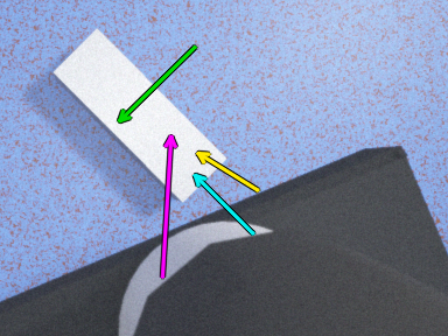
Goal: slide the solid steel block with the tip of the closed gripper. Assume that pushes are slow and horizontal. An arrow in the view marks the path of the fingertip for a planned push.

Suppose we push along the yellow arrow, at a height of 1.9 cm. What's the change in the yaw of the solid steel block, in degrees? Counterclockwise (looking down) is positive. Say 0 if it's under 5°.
0
